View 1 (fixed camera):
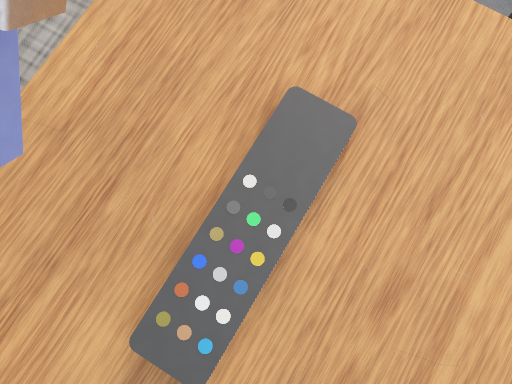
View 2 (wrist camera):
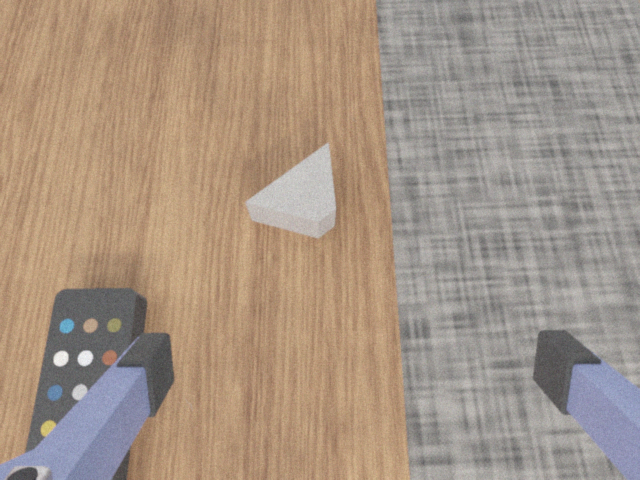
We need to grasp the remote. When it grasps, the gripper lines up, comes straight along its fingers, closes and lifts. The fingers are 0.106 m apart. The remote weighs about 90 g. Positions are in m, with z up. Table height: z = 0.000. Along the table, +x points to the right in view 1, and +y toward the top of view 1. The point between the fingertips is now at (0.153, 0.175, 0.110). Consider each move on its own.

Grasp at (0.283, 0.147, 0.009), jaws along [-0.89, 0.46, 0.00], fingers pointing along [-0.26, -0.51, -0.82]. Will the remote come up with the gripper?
Yes

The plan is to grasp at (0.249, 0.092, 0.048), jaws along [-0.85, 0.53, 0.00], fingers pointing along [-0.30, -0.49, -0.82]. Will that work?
No

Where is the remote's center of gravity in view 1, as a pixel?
(249, 228)
